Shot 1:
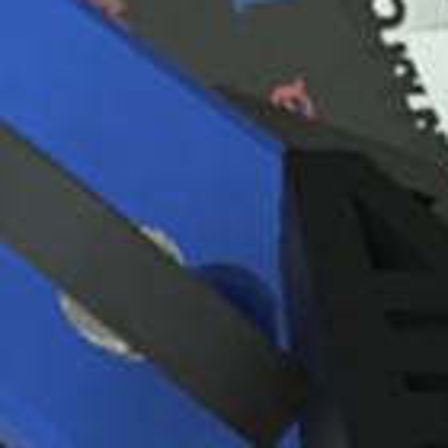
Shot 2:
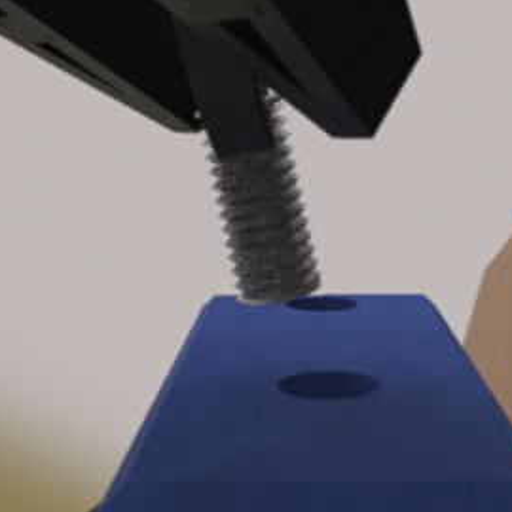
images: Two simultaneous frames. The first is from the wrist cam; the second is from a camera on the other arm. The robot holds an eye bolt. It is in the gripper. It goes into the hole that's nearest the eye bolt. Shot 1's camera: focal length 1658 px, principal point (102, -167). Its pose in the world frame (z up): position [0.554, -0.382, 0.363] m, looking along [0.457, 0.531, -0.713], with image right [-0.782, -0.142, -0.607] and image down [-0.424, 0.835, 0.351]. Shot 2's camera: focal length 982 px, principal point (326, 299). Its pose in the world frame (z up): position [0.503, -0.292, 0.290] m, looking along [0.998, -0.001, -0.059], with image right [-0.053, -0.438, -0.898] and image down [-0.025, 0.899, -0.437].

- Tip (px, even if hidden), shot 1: (141, 303)
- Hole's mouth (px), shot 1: (221, 321)
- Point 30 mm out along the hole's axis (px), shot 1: (246, 193)
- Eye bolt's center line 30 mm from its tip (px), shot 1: (100, 262)
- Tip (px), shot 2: (280, 293)
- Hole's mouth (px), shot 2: (329, 384)
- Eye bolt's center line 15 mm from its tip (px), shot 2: (244, 128)
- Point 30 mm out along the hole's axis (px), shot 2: (328, 28)
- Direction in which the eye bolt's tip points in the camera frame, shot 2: [0.20, 0.95, 0.24]
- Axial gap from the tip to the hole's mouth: 7.2 mm
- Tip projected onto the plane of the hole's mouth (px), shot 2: (281, 371)
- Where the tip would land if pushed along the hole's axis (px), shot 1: (141, 328)

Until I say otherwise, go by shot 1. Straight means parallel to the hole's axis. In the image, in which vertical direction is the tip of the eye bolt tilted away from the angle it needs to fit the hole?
Up

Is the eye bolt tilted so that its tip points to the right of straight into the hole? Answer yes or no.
yes

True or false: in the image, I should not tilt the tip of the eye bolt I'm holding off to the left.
False

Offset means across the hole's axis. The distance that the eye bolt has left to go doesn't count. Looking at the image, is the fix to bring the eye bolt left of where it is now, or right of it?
The fix is to bring it right.

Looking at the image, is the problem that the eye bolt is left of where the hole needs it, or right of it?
It's left of it.
